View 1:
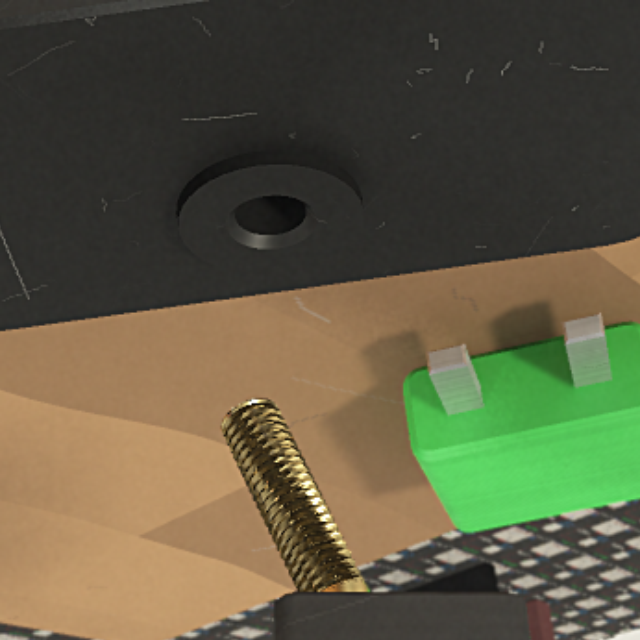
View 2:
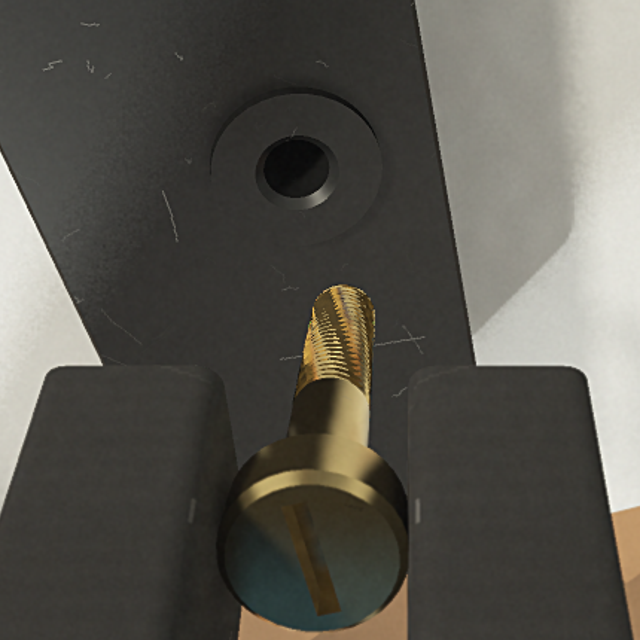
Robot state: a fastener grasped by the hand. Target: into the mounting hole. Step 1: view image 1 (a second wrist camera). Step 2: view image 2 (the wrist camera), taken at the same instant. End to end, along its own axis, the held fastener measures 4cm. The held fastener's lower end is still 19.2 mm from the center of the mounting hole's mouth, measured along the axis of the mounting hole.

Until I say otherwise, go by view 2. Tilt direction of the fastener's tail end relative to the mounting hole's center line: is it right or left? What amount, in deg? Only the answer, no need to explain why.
left, 7°
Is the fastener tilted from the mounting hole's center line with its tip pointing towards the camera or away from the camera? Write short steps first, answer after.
If it were straight, the fastener would be seen about 37° from end-on
It's seen about 21° from end-on
Its tail end leans 37 - 21 = 16° towards the camera, so its tip points away from the camera
=> away
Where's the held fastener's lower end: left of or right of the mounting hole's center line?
right
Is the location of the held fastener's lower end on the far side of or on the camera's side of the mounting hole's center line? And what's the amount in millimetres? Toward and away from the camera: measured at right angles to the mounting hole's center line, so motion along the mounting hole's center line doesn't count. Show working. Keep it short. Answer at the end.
View 2: tip at (343, 313), mounting hole at (297, 173)
View 1: tip at (249, 417), mounting hole at (271, 223)
Let g be the gap along the axis, d the offset away from view 2's camera, and s the offset to the right in view 2
s ≈ 1.7 mm
In view 2 it looks 13.3 mm out along the axis: 0.49 g + 0.87 d - 0.01 s = 13.3
In view 1 it looks 17.0 mm out along the axis: 0.83 g + 0.02 d + 0.55 s = 17.0
Solving: g = 19.2 mm, d = 4.5 mm
=> far side, 4.5 mm
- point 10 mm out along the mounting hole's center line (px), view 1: (283, 315)
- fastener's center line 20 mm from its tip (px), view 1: (333, 591)
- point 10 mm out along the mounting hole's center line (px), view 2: (307, 224)
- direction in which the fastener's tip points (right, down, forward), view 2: [0.00, -0.40, 0.92]
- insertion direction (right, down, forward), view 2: [-0.17, -0.63, 0.76]
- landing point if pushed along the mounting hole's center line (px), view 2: (320, 206)
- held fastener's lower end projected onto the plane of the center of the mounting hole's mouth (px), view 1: (228, 238)
